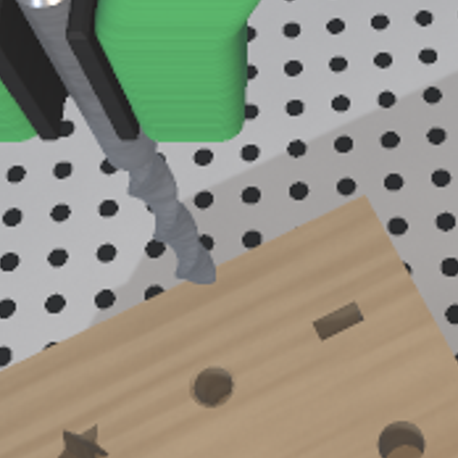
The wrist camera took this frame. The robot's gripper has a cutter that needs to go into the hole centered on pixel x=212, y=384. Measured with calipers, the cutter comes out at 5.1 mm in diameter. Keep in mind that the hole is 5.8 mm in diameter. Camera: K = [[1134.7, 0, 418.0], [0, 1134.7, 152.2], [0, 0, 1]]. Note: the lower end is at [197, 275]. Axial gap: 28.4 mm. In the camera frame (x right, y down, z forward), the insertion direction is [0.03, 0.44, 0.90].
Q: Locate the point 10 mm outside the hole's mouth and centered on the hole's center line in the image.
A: [198, 366]

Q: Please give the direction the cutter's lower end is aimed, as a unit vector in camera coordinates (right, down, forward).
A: [0.00, 0.43, 0.90]

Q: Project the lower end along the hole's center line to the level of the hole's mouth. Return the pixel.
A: [235, 340]

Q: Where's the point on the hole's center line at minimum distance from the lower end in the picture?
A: [169, 326]

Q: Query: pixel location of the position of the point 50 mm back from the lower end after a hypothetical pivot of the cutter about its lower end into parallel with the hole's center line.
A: [84, 81]

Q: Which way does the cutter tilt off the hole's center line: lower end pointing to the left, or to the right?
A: Left

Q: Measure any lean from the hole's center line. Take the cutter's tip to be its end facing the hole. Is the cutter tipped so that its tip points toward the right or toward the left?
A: Its tip points toward the left.

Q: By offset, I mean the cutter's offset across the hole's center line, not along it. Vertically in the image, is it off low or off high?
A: High

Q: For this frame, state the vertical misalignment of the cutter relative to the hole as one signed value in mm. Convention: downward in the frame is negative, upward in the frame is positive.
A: +7 mm

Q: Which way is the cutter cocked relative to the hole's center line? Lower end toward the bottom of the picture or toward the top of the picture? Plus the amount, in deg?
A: Up, 1°
